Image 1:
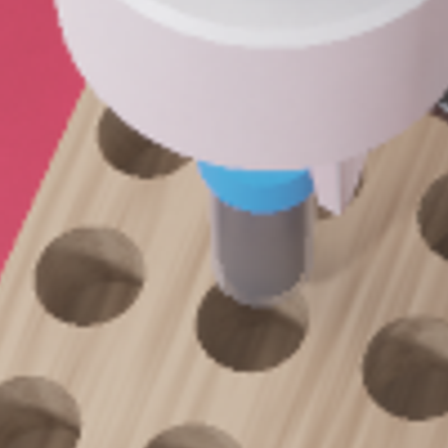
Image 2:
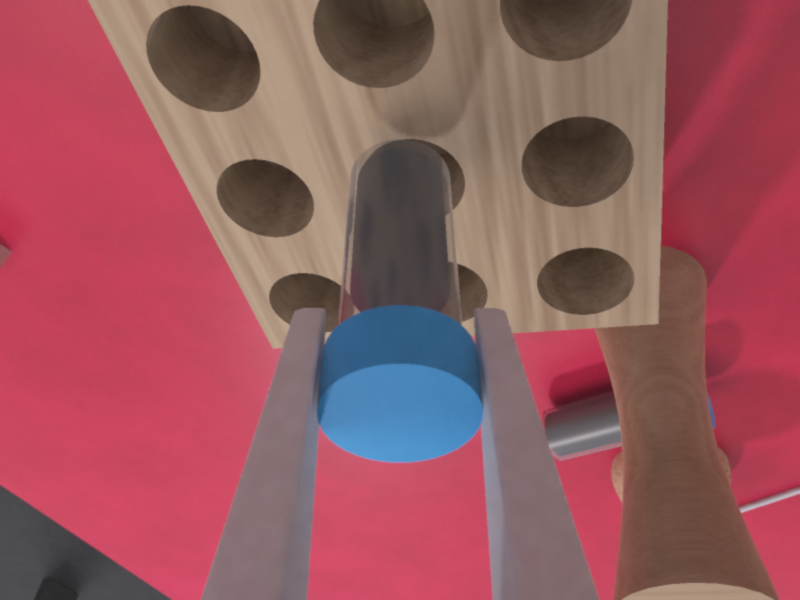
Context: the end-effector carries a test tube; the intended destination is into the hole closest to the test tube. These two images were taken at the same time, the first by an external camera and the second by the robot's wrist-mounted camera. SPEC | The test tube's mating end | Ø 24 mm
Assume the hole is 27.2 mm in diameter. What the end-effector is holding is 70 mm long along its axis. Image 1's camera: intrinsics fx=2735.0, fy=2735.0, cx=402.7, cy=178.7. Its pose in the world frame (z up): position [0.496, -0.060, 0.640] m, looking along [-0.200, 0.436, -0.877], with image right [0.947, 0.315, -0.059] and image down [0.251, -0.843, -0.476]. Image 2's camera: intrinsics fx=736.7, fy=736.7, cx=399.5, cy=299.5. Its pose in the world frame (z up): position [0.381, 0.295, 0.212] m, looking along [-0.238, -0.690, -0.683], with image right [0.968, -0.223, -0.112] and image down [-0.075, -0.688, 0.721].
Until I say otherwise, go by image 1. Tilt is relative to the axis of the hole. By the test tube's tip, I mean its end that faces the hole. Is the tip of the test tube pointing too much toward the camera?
No

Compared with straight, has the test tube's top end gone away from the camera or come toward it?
Toward

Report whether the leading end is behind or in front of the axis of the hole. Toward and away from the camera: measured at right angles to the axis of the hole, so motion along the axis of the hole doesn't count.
behind

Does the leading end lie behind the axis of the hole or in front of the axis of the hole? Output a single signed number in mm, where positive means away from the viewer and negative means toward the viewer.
8.5

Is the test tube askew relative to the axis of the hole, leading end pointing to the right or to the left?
left

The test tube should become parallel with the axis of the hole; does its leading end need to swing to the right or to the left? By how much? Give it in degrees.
6° right
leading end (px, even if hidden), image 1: (262, 261)
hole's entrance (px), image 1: (252, 320)
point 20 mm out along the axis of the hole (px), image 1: (242, 283)
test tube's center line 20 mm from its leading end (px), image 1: (262, 225)
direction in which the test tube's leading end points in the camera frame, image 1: [-0.05, 0.44, 0.89]
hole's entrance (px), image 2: (413, 183)
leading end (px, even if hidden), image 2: (400, 179)
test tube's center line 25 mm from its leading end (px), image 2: (400, 248)
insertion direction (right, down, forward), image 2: [0.11, -0.72, 0.68]
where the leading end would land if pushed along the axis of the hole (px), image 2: (405, 150)
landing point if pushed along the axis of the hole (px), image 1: (267, 284)
